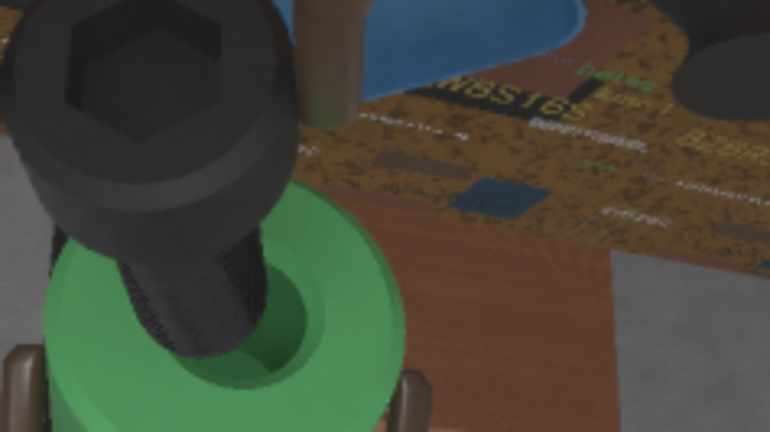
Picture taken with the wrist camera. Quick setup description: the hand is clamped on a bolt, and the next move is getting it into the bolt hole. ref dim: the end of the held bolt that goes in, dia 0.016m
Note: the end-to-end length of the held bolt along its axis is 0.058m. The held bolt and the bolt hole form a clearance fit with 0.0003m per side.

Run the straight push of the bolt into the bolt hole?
Not yet. Swing the bolt's tail end 7° right and 8° farther from the camera, pivoting on its leading end. Shift the bolt 4.8 mm right and 1.3 mm farther from the camera. Then push it straight in.
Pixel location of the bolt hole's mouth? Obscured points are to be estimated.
(240, 309)
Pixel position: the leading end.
(201, 296)
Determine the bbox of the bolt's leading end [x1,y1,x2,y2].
[140, 239, 262, 355]
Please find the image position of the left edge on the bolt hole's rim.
(172, 297)
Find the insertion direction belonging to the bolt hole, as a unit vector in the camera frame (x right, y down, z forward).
[-0.15, 0.48, 0.87]
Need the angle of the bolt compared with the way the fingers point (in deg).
0
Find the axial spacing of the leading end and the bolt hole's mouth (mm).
4.3
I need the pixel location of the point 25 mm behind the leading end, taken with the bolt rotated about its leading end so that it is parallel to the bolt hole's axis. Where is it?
(217, 191)
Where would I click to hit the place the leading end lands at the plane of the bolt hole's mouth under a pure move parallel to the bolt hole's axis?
(199, 312)
